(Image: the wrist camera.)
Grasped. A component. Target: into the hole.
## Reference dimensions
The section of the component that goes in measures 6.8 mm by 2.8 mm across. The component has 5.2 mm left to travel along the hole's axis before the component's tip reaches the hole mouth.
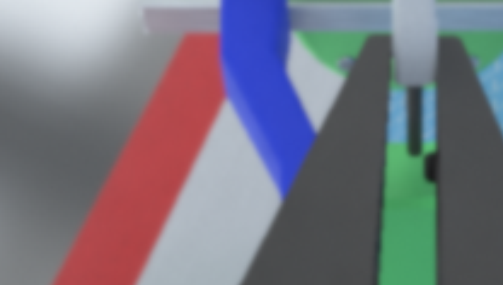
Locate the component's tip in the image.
[414, 143]

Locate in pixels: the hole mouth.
[434, 167]

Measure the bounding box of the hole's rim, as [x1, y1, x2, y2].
[423, 151, 445, 183]

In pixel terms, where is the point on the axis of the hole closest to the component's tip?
[435, 145]

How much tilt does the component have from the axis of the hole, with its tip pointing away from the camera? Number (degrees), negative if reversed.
2

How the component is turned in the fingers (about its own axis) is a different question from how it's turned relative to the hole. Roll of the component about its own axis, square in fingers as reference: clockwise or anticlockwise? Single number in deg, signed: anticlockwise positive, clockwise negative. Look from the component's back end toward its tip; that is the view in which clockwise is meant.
3

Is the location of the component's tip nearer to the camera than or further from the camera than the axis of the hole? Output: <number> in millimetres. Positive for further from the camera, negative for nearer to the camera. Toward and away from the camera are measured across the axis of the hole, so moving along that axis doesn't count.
0
